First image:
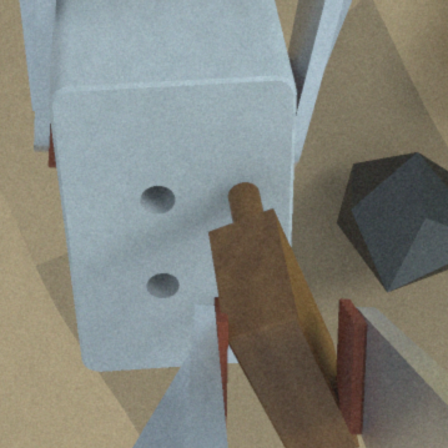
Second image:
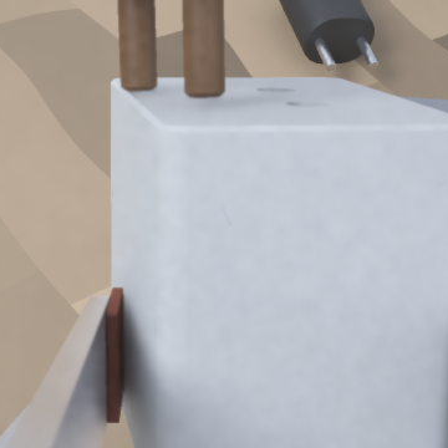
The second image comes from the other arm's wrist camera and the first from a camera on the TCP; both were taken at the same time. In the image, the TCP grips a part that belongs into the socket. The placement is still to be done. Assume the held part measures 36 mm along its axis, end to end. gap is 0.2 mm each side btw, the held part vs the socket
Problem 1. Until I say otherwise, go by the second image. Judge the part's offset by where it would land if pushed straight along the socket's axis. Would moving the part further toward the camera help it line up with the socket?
No

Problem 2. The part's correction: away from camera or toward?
Away from the camera.

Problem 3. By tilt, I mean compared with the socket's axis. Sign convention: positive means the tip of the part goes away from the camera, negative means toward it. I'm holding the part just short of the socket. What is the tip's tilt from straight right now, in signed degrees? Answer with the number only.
-2

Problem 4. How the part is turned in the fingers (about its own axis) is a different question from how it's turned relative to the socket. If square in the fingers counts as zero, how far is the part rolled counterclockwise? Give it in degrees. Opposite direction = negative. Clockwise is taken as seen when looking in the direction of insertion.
22

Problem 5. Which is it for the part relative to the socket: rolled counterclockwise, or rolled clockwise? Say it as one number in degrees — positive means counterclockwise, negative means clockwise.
20

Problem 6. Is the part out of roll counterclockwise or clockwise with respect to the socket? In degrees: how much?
Counterclockwise, 20°
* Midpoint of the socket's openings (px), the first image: [160, 244]
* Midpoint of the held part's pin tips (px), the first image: [261, 232]
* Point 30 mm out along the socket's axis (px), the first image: [169, 374]
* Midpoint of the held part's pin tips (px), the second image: [170, 93]
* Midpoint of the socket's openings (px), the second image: [290, 96]
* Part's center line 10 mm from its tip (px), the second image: [168, 12]
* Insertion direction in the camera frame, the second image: [-0.01, 0.95, 0.30]
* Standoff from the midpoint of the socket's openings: 1 mm
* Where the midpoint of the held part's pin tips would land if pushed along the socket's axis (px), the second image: [170, 98]
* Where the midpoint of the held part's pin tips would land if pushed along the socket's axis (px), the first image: [261, 229]

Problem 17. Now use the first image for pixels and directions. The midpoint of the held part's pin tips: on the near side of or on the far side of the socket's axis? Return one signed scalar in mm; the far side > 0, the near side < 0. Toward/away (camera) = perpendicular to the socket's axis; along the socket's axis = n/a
-1
